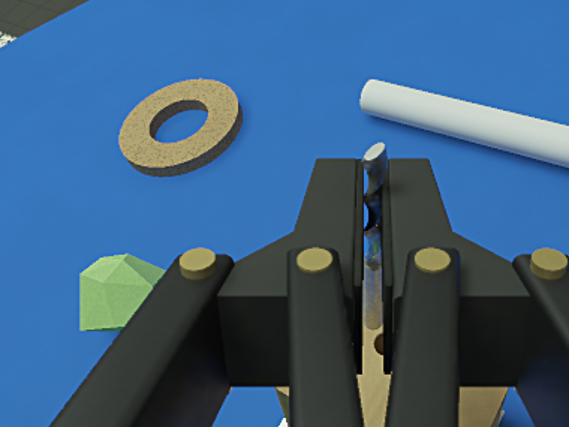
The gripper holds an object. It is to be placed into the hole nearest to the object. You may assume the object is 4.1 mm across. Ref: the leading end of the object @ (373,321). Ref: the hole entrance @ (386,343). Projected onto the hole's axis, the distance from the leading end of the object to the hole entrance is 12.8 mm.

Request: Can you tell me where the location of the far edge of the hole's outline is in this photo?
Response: (386,332)
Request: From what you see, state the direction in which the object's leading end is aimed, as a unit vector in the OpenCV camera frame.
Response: [0.00, 0.61, 0.79]
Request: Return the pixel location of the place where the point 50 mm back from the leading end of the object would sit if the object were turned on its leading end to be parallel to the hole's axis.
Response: (366,188)
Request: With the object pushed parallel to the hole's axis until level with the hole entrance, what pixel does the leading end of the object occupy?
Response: (374,346)
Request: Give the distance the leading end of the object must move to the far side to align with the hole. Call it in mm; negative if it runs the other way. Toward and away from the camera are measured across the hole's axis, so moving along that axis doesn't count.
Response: 0.5
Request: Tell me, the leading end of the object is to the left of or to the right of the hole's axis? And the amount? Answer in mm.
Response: left, 2.8 mm
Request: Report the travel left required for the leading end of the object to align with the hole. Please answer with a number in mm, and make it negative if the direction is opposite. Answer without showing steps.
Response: -2.8
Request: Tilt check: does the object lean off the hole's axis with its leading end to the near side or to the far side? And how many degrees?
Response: far side, 0.7 degrees
